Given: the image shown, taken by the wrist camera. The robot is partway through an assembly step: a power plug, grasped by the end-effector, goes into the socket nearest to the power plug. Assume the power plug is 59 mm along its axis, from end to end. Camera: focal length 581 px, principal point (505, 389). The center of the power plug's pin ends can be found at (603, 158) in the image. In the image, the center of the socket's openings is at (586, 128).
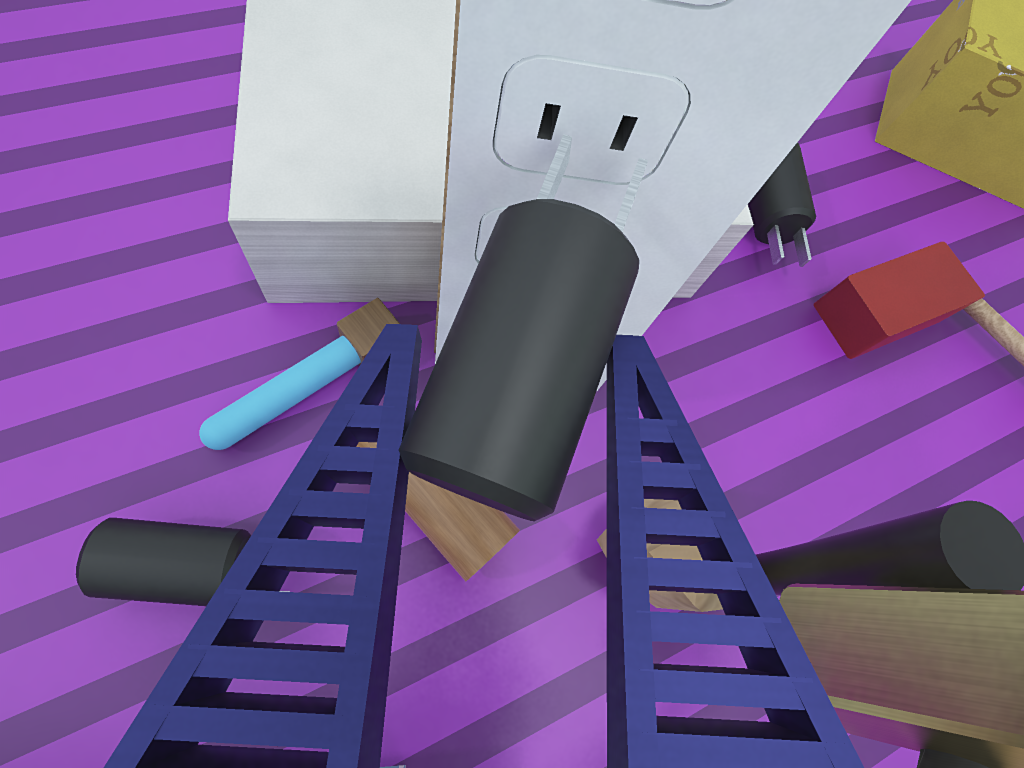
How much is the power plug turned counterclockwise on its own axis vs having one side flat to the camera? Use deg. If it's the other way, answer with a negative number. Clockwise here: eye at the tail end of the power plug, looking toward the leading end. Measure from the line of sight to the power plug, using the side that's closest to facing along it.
6
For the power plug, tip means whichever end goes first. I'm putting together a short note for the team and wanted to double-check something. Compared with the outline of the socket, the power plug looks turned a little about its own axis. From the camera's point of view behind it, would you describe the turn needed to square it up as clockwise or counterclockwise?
Clockwise
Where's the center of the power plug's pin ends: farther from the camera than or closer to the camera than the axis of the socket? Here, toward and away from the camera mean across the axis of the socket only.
farther
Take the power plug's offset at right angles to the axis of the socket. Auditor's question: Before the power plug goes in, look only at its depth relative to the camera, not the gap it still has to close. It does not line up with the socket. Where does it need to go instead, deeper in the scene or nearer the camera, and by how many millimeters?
Nearer the camera, 2.2 mm
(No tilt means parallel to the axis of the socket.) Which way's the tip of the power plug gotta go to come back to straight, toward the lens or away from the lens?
Away
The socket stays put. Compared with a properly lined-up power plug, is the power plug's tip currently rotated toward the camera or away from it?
The tip is rotated 4° toward the camera.
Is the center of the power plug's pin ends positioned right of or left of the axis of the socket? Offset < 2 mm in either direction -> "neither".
right
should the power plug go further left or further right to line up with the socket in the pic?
further left
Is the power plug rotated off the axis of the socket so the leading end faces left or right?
right
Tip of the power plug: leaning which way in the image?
Right
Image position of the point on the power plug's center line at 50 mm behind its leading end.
(494, 438)
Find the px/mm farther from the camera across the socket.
4.7
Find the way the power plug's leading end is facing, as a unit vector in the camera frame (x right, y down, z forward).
[0.36, -0.90, 0.23]
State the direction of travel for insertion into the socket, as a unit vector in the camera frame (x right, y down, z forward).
[0.05, -0.93, 0.37]
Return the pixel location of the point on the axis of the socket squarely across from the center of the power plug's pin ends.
(586, 149)
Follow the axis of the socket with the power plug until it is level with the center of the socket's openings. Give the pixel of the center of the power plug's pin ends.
(602, 137)
